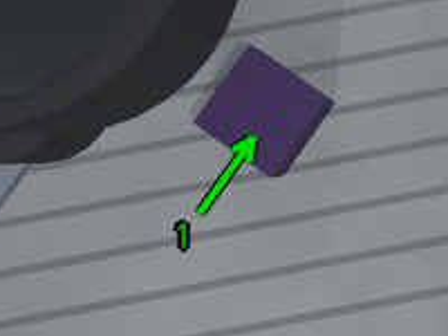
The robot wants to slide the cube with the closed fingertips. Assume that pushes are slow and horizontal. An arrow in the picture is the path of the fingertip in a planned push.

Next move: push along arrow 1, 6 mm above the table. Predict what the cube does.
It slides along with almost no turn.
